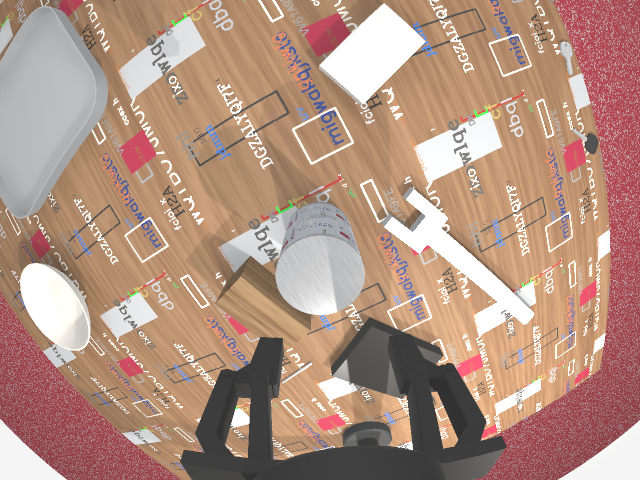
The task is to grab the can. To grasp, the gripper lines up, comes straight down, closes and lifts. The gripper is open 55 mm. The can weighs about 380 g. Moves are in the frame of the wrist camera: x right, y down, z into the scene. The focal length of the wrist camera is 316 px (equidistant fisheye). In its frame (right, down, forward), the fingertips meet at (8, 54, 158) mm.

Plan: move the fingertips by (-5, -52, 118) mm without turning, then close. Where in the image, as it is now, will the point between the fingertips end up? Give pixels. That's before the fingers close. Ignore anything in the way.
(323, 242)

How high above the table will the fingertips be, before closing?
83 mm

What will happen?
A finger hits the can on the way in.
